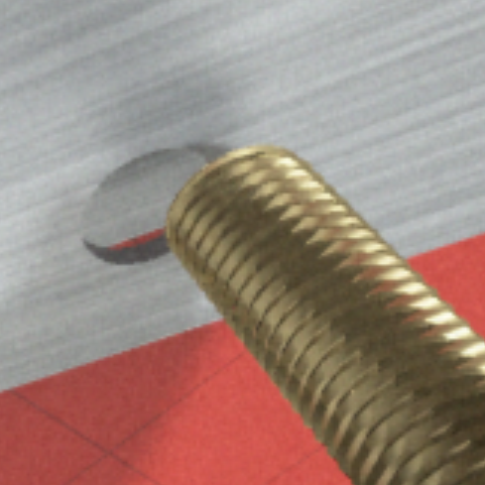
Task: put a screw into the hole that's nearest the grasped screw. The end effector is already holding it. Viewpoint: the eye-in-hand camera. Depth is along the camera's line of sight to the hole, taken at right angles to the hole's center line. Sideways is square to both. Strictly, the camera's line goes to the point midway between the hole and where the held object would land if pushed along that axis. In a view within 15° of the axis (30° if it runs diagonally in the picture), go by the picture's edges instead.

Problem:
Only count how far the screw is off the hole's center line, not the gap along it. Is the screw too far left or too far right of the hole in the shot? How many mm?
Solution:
Right, 4.5 mm

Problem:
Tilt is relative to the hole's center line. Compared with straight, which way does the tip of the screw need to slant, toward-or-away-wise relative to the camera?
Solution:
Away from the camera

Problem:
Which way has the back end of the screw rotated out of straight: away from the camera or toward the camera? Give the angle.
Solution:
Away from the camera, 2°

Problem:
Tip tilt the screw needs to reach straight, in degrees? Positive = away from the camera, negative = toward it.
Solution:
+2°
